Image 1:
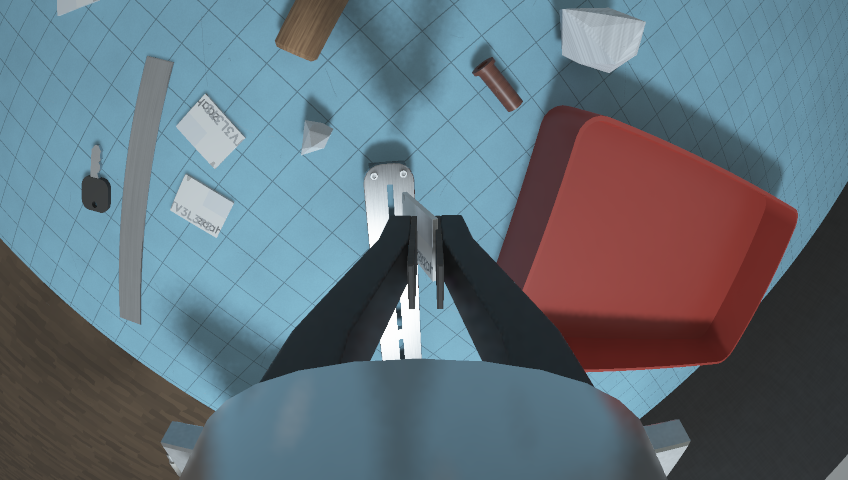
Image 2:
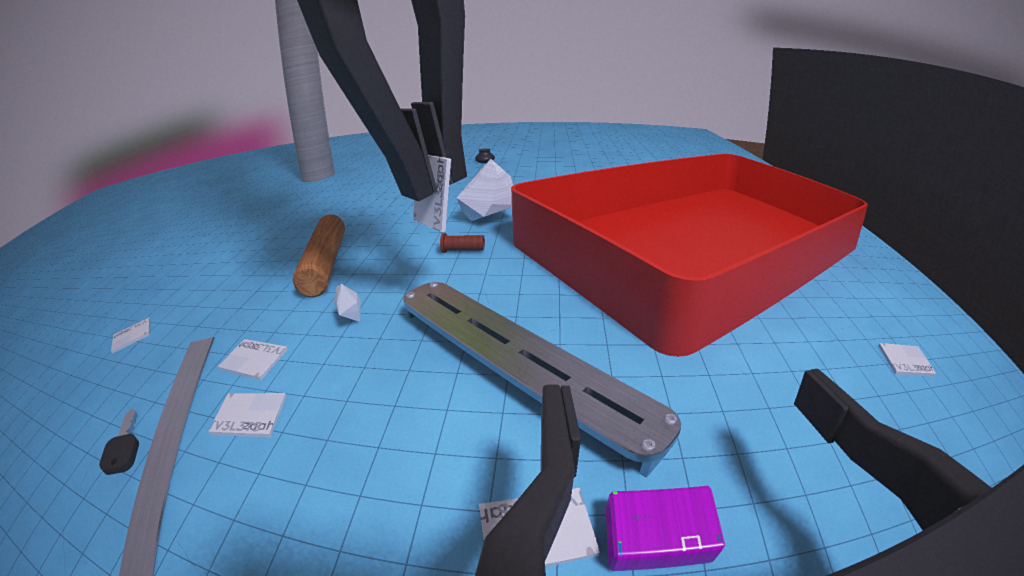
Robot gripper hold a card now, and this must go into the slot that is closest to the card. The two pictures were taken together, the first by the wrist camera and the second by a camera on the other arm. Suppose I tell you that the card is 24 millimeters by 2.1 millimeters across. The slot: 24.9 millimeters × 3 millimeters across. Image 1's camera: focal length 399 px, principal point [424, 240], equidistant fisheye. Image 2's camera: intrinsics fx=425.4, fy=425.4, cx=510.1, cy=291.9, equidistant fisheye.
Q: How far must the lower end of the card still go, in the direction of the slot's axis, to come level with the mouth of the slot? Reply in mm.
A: 36.7 mm

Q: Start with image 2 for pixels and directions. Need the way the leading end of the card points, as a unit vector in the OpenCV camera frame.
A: [-0.11, 0.92, 0.38]

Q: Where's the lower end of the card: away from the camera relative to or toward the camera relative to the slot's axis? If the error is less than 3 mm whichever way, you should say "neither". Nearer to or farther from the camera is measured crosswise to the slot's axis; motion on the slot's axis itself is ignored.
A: away

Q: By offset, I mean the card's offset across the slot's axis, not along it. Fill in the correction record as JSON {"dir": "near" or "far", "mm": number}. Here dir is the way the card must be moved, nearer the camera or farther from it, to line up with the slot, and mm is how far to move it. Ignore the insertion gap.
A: {"dir": "near", "mm": 8.5}

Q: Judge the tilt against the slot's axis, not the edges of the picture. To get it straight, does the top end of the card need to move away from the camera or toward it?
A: Toward

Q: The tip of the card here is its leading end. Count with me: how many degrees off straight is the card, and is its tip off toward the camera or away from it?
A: 6.2 degrees, toward the camera.

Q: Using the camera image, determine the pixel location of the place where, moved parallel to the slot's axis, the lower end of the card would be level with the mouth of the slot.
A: [438, 294]

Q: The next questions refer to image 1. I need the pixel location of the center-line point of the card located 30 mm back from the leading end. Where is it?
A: [433, 249]

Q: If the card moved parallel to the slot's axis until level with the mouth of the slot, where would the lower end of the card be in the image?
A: [396, 192]

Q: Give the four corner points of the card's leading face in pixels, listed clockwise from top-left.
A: [401, 192], [406, 191], [408, 245], [403, 245]

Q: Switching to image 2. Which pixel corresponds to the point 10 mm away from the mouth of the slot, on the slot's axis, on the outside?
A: [440, 284]

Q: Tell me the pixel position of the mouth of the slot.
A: [443, 303]

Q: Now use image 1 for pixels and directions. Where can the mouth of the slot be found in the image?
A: [391, 208]

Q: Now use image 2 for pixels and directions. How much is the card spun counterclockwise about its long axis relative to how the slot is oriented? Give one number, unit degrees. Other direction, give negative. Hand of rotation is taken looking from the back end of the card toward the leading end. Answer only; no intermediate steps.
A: -0.9

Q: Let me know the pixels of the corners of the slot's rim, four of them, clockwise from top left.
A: [426, 295], [431, 292], [461, 311], [456, 314]

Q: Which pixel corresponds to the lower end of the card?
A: [428, 225]

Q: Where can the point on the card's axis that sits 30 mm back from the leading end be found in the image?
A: [432, 160]

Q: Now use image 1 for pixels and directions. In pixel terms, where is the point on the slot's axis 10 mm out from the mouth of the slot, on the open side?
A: [393, 215]

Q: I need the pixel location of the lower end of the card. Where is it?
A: [405, 219]

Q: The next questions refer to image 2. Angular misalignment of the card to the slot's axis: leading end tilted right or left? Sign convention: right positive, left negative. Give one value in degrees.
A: -10.2

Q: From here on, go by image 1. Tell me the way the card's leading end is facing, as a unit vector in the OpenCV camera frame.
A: [-0.37, -0.39, 0.84]

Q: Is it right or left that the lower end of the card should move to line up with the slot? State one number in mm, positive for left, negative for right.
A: 4.5

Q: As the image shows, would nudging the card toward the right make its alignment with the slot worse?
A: Yes
